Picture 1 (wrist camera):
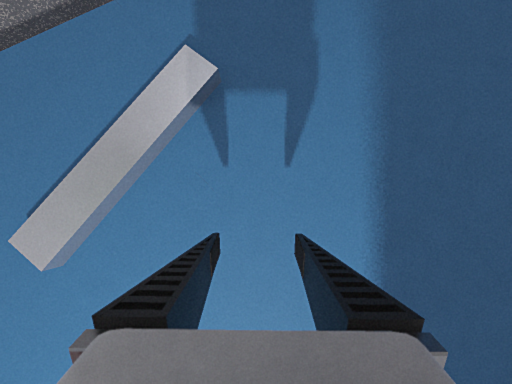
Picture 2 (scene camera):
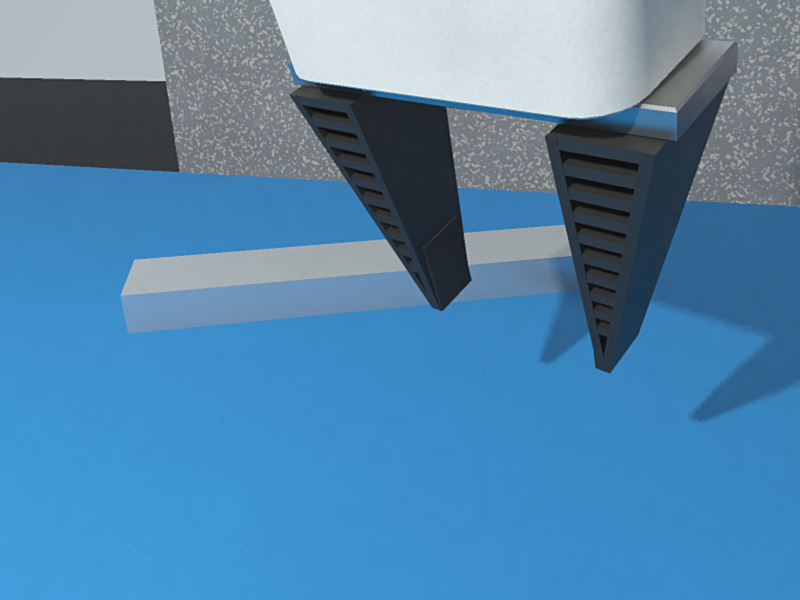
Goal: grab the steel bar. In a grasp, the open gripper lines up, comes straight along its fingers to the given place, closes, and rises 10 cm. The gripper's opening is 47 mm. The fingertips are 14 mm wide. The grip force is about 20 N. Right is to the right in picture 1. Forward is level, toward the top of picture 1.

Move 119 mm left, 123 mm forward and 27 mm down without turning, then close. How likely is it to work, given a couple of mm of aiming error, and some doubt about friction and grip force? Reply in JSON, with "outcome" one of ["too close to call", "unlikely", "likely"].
{"outcome": "unlikely"}

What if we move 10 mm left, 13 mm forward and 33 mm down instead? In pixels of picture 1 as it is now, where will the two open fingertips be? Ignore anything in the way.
(216, 220) and (274, 221)

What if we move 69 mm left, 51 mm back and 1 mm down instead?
(105, 329) and (182, 330)

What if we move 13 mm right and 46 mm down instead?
(245, 235) and (299, 235)

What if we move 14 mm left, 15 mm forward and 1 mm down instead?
(199, 219) and (272, 220)

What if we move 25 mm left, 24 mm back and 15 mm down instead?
(187, 275) and (255, 275)

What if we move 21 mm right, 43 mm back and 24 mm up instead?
(251, 342) and (350, 343)

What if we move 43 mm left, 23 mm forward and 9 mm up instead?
(146, 205) and (225, 205)

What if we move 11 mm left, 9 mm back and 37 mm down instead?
(214, 248) and (272, 248)
